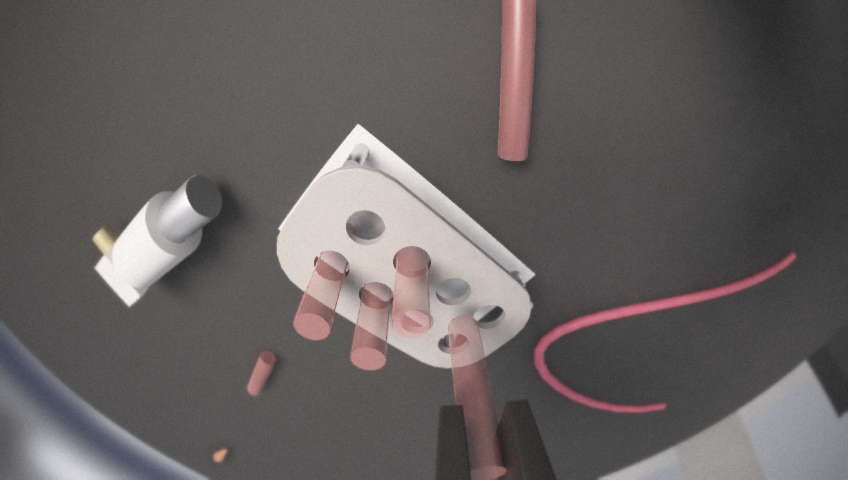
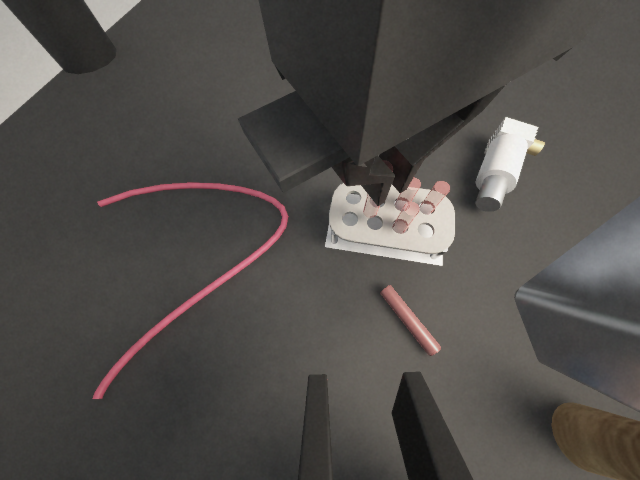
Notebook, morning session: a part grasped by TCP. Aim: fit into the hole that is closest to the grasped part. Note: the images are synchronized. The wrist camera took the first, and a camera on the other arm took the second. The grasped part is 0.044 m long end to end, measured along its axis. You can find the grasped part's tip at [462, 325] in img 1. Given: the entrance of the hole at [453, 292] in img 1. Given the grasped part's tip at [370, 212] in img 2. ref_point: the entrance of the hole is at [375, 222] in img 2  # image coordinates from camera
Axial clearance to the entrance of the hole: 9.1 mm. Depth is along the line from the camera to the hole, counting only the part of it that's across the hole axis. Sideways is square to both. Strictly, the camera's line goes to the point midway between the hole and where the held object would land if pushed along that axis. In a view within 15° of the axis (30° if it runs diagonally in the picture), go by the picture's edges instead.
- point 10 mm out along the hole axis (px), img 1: [456, 315]
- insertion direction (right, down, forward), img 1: [-0.03, -0.50, 0.86]
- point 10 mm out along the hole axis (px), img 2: [377, 215]
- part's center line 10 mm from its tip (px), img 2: [372, 204]
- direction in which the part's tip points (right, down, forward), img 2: [0.04, 0.35, 0.94]
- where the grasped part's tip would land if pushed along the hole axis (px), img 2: [368, 218]
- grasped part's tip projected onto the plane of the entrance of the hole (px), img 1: [459, 304]
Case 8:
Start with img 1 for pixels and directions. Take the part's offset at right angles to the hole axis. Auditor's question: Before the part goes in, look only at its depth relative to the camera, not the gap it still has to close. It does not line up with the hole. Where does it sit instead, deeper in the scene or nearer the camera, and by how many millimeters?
Deeper in the scene, 5.0 mm
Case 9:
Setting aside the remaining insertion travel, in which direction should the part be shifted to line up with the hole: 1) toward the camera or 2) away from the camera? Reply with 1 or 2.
1
